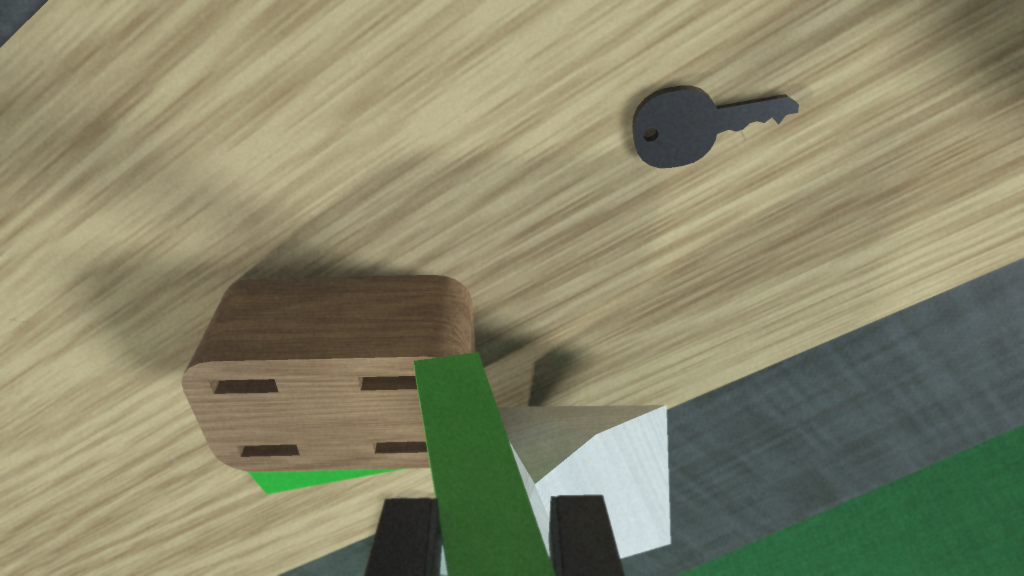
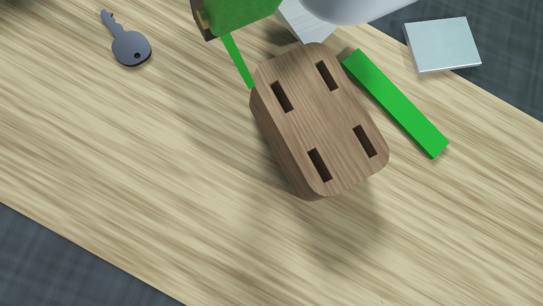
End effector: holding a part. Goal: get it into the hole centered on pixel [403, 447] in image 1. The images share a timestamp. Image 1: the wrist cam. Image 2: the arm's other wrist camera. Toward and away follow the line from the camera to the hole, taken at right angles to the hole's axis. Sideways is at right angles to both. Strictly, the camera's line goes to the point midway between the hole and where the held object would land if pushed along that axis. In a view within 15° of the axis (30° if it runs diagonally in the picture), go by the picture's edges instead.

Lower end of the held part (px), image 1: [446, 362]
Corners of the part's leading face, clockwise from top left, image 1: [413, 360], [478, 351], [479, 364], [414, 373]
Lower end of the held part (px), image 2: [245, 75]
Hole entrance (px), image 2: [326, 75]
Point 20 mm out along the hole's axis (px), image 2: [338, 57]
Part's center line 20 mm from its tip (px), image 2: [233, 53]
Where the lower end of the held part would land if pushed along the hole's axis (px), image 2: [244, 79]
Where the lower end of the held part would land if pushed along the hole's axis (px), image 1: [447, 347]
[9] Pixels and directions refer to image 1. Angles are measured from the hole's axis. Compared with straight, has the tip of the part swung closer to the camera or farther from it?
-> farther
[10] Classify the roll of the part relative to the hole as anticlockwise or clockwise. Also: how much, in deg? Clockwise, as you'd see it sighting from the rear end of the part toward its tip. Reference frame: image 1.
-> 1° clockwise
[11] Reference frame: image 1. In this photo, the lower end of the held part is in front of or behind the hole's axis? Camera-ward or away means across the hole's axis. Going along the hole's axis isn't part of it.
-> In front
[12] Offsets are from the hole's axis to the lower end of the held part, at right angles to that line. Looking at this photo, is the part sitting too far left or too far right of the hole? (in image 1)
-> It's sitting too far right.
